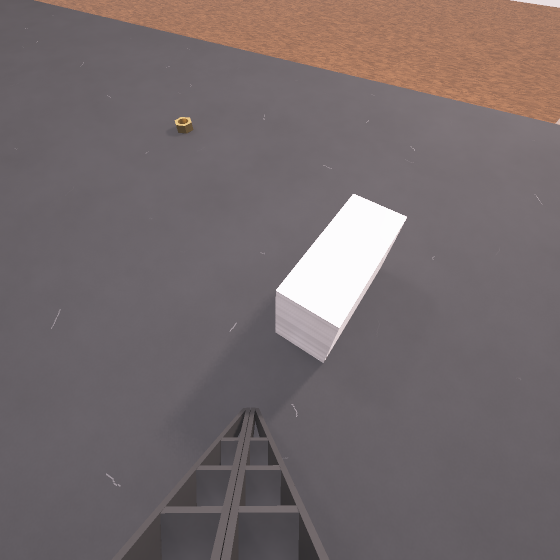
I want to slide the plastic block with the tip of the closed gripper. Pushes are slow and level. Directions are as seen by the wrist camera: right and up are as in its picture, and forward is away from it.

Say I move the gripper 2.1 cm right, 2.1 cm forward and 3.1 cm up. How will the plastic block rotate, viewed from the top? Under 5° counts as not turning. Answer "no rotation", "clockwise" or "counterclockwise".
no rotation

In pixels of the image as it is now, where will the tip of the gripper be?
[298, 329]
